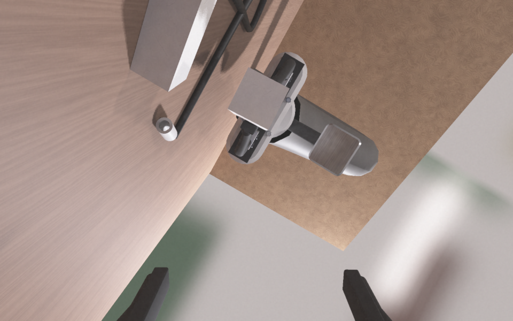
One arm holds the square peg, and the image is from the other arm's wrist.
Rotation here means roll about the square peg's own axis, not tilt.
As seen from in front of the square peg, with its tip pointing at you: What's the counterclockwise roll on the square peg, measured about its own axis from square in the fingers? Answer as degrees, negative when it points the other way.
3
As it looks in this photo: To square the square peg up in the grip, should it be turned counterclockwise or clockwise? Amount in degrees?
clockwise, 3°
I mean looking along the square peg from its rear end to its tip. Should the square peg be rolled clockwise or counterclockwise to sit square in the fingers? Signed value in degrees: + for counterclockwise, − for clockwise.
3
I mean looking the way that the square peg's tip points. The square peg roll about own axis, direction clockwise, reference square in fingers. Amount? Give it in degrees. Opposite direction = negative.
3
